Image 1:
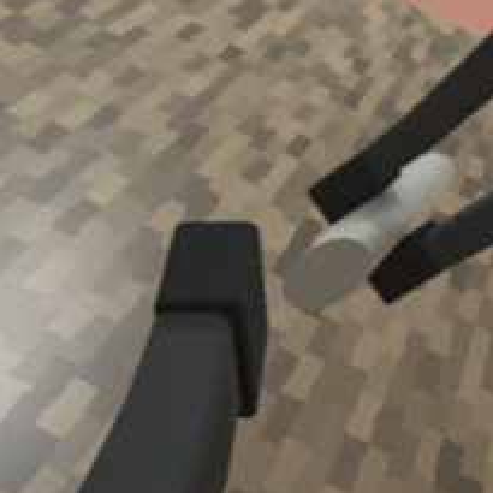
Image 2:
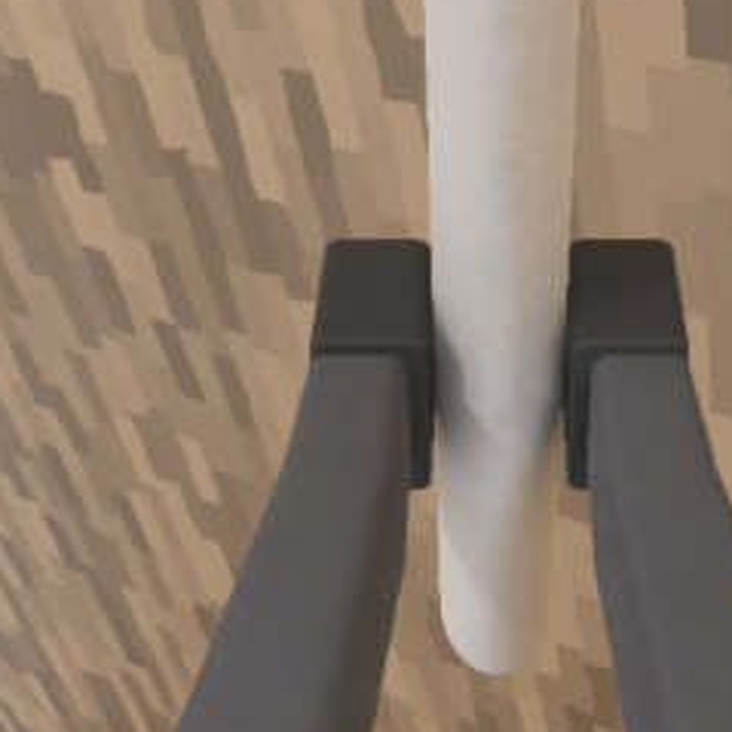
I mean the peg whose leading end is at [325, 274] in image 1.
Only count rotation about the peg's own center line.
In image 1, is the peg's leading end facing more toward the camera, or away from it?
Toward
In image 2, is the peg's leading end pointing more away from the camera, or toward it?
Away
